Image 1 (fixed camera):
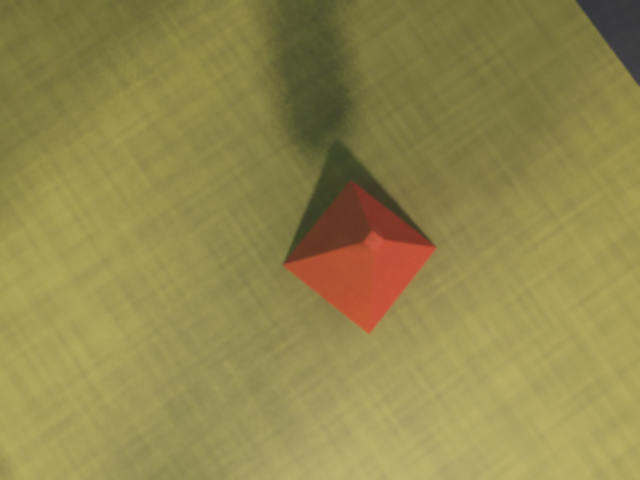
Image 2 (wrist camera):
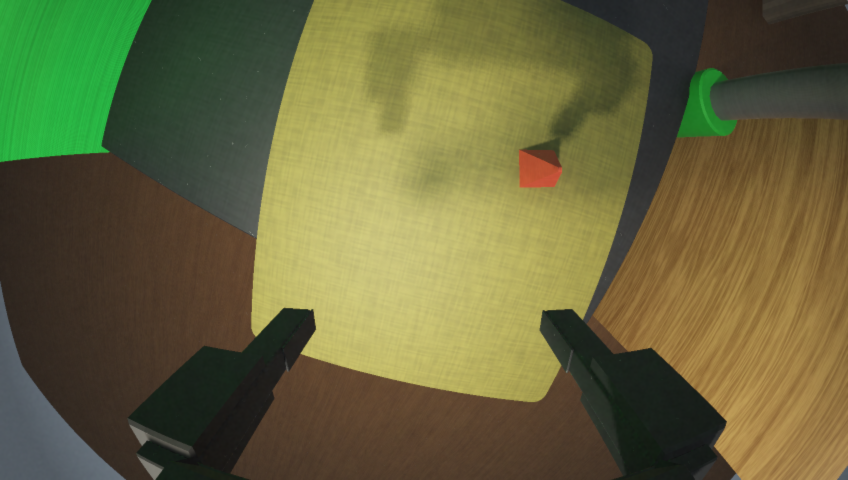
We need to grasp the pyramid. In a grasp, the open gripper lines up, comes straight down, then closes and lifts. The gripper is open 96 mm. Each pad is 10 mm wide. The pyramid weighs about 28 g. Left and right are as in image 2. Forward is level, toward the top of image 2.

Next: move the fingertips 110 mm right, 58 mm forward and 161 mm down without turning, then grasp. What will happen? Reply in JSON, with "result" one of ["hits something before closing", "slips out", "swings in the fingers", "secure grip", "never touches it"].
{"result": "secure grip"}

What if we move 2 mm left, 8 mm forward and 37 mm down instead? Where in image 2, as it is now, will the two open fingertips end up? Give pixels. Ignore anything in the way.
[332, 274] and [516, 275]

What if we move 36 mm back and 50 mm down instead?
[348, 335] and [507, 335]

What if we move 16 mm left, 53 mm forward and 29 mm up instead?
[226, 203] and [542, 199]

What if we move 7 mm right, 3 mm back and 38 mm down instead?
[350, 292] and [529, 292]
